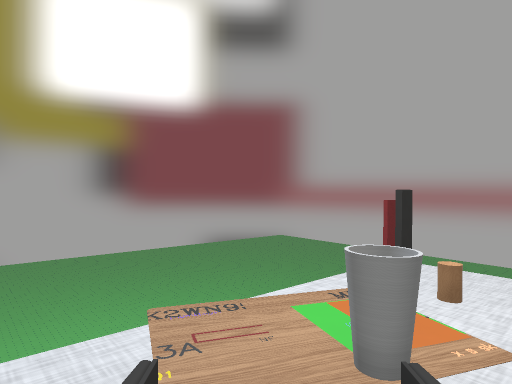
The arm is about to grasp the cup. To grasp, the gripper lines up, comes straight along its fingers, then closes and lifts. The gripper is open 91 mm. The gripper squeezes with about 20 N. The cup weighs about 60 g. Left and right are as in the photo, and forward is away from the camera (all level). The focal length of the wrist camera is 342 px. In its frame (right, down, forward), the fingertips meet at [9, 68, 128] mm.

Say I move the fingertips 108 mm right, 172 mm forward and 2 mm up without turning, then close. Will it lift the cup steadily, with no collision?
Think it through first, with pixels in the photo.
Open fingertips: [336, 267] and [440, 268]
Their height above the table: 91 mm
Way in: clear.
The fingers overlap it by 25 mm from their tips.
Width at the pads: 61 mm
Once gripped, the pads press on it about 20° from head-on.
Weight: about 60 g
Center of mass: [381, 309]
The pads can hold that.
Answer: Yes

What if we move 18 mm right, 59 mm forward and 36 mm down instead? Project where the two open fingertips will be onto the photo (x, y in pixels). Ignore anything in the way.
[220, 379] and [385, 381]

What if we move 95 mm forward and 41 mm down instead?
[199, 357] and [338, 359]

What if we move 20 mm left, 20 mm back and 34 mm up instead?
[78, 298] and [367, 301]

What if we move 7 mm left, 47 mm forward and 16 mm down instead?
[170, 354] and [347, 356]
